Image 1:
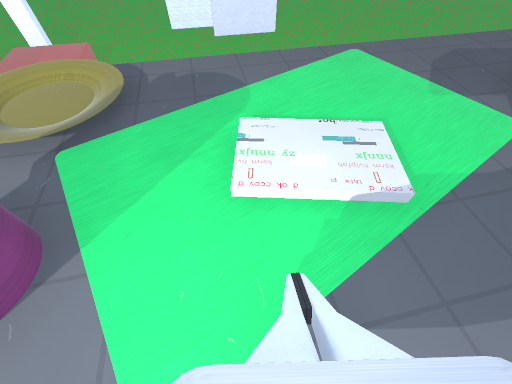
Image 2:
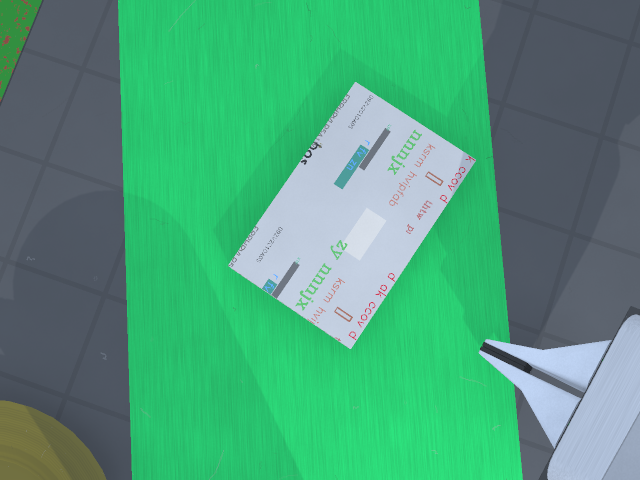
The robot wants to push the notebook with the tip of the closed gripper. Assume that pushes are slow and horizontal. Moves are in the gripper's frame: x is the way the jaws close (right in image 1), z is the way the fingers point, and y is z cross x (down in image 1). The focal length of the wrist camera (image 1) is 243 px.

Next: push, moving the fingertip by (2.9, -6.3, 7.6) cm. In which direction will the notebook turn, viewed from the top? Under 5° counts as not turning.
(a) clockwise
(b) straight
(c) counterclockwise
b
